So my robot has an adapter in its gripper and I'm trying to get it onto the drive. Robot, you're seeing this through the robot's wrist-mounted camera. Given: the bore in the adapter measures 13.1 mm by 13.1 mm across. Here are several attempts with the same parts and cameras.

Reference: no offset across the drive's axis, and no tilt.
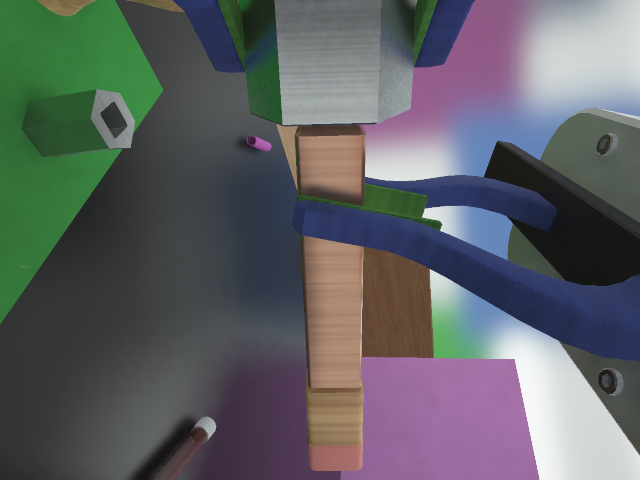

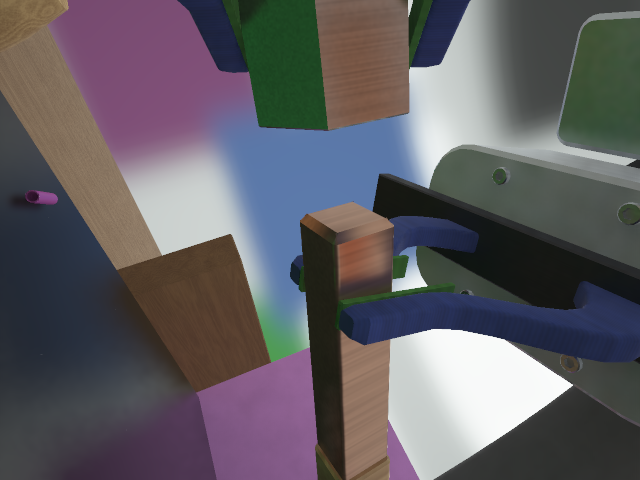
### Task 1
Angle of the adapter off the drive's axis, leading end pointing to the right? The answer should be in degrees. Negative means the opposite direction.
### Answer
3

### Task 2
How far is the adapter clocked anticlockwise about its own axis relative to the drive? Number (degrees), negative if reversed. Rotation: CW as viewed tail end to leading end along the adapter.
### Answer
-7

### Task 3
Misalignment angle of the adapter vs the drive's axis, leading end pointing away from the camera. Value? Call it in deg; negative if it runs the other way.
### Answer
1

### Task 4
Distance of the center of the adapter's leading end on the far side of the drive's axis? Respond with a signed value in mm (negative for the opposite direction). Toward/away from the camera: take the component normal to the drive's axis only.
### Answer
12.1
